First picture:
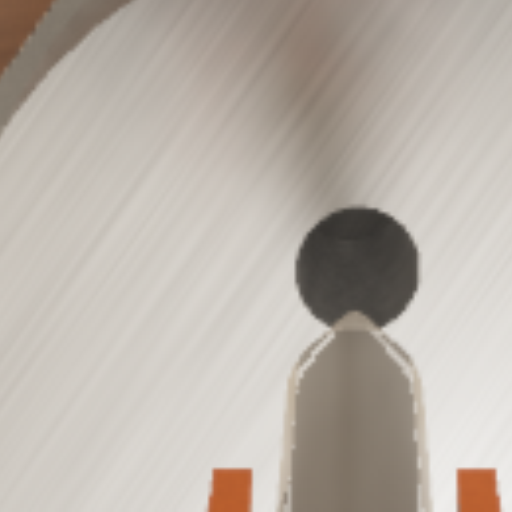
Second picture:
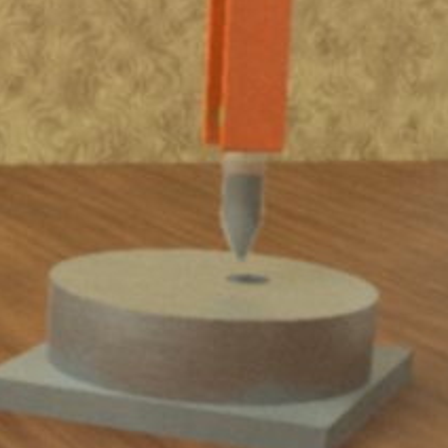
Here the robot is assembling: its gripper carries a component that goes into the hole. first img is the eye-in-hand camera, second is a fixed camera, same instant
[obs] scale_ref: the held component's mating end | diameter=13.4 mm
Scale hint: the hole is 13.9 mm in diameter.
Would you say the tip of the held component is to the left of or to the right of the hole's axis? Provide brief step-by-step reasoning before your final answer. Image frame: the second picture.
Leading end at x=240, y=259, hole at x=248, y=279
Gap along the axis ≈ 6.1 mm
Pushed straight in, it lands at x=238, y=278
Its miss has a component of 9.4 px to the left
Scale that way ≈ 3.15 px/mm
Offset = 9.4 / 3.15 = 3.0 mm
Final answer: left
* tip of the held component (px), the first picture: x=354, y=327
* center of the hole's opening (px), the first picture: x=357, y=270
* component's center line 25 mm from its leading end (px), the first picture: x=354, y=488
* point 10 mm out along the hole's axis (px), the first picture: x=362, y=319
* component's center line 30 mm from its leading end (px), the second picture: x=244, y=164
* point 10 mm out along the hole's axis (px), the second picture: x=250, y=248
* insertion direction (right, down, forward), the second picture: [-0.06, 0.96, 0.29]
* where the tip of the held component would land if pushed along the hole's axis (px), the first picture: x=352, y=296
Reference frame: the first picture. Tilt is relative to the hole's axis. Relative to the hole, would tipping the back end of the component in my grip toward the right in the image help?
Yes
